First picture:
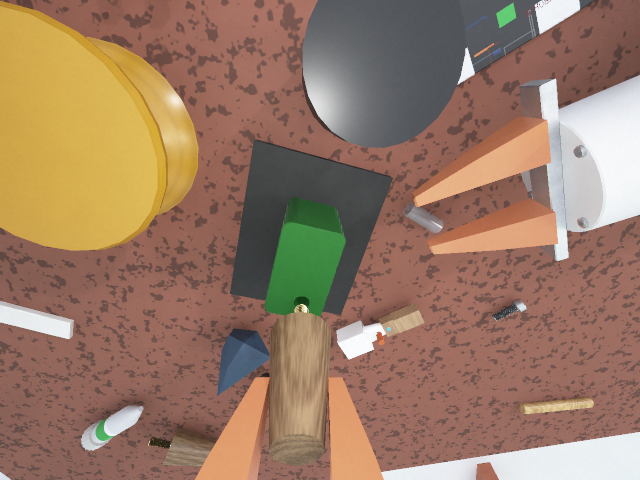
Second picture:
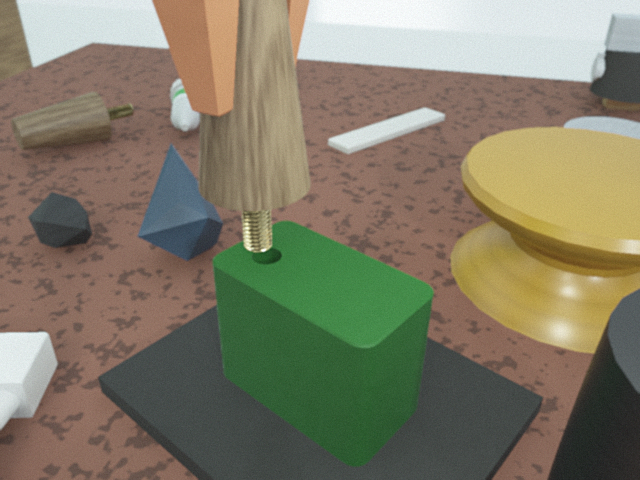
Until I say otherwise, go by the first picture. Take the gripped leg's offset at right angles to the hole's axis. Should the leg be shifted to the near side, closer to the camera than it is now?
Yes
